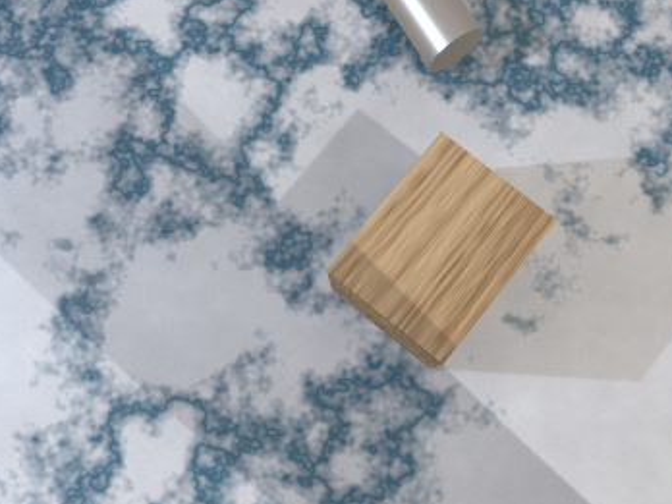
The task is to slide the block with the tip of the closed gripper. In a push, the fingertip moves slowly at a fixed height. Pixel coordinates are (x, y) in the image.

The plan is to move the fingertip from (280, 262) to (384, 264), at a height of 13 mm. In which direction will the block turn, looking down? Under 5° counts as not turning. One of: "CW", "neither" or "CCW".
CCW
